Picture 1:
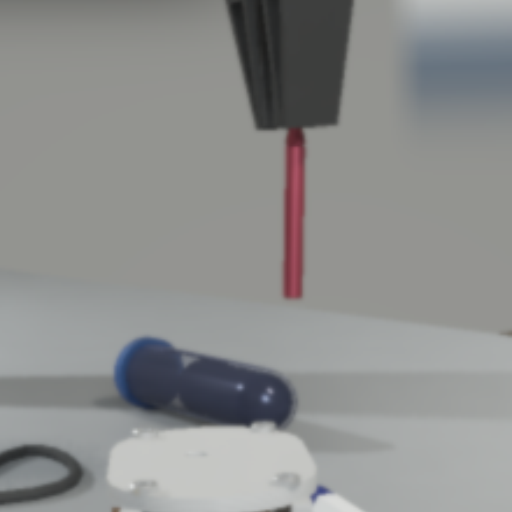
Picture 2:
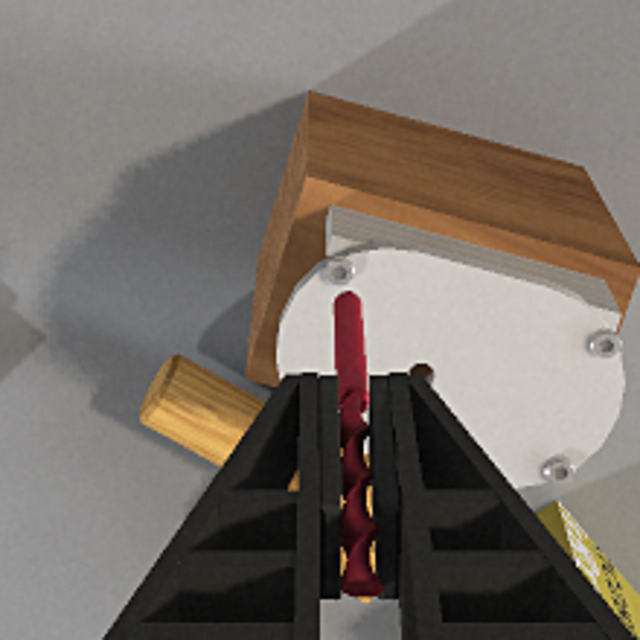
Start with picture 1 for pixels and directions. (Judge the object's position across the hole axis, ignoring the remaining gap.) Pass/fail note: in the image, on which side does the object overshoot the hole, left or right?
Right
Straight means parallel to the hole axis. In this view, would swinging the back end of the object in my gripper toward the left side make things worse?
No
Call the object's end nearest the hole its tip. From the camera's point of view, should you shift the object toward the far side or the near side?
The near side
